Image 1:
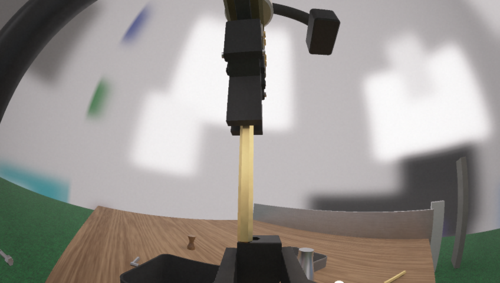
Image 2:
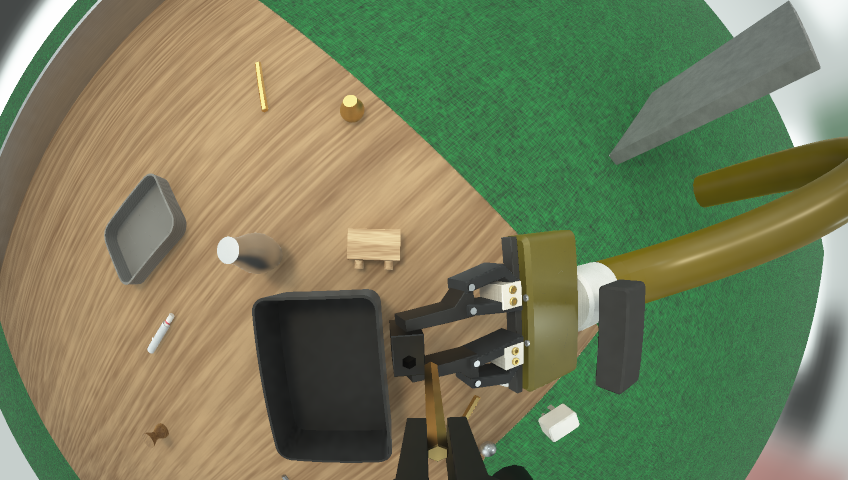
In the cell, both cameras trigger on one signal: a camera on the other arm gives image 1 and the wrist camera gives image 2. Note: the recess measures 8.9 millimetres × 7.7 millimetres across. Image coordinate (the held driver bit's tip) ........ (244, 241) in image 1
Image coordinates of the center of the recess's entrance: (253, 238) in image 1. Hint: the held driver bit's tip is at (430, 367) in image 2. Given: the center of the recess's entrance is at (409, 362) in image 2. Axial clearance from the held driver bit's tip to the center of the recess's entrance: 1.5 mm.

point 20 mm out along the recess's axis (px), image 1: (253, 207)
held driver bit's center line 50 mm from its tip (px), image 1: (246, 155)
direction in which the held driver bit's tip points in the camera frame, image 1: [-0.01, 0.93, -0.37]
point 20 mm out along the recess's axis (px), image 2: (413, 376)
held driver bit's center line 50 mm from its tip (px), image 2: (434, 413)
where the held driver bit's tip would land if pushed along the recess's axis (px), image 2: (430, 366)
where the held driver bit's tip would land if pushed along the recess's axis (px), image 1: (244, 244)
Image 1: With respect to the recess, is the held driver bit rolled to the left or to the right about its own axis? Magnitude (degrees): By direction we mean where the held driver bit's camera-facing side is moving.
left, 2°
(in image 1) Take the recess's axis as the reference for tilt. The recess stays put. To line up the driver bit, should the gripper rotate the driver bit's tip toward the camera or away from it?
Rotate the tip 7° away from the camera.
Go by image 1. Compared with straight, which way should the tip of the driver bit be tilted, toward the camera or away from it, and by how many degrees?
Away from the camera, 7°
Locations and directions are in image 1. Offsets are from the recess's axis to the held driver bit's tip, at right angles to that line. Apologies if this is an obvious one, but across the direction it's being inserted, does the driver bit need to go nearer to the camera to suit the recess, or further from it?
further
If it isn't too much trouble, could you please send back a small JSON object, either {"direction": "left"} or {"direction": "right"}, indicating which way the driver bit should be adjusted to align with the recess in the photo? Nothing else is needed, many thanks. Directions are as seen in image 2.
{"direction": "left"}
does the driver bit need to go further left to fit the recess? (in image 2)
yes
